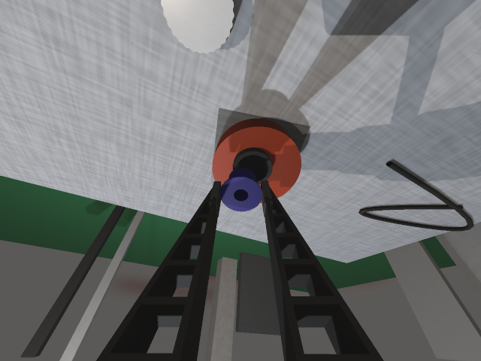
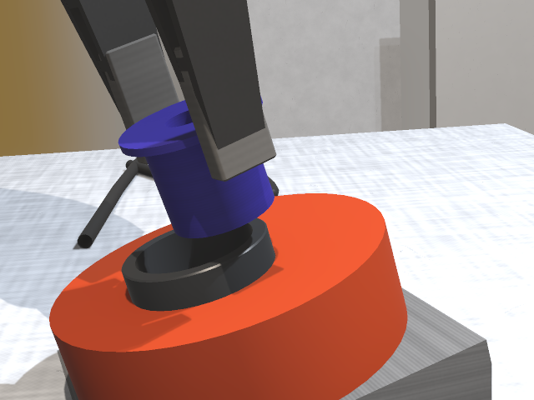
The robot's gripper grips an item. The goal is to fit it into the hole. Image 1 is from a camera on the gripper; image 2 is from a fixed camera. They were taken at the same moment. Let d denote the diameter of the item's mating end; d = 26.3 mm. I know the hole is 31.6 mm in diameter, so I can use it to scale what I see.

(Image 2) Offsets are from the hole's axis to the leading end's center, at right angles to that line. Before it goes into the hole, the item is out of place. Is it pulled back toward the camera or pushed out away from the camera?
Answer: Pulled back
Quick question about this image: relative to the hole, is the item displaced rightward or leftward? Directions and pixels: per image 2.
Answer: It's displaced rightward.
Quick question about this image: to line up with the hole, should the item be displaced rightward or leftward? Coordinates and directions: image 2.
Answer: It should be displaced leftward.
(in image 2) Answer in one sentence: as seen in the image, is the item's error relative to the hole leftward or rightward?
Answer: Its error is rightward.
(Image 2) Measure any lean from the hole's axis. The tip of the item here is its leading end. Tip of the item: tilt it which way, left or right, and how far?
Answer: 3° to the left
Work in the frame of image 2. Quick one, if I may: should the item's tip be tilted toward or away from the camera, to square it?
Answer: Toward
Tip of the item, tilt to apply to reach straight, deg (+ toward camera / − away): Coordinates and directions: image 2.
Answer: 4°
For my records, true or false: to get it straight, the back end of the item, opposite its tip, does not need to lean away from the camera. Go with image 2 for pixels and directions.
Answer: False
